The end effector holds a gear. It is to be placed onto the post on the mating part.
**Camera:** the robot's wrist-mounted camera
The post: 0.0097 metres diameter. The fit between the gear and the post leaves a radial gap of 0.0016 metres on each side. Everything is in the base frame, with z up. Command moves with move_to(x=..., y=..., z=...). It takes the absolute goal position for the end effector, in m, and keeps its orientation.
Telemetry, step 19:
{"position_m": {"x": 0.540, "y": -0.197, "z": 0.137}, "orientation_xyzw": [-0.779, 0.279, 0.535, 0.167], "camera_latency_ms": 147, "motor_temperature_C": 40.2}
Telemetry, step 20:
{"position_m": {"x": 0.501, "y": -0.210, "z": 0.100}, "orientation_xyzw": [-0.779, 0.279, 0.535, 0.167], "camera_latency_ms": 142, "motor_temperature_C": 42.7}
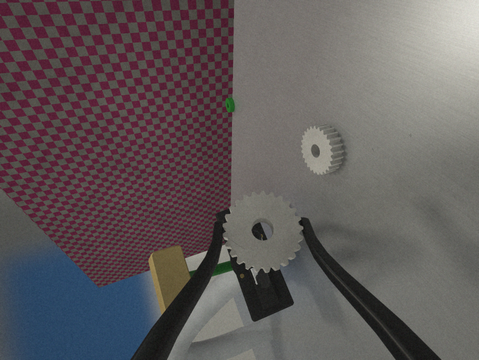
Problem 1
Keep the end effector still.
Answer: move_to(x=0.501, y=-0.210, z=0.100)
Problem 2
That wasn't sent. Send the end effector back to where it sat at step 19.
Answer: move_to(x=0.540, y=-0.197, z=0.137)
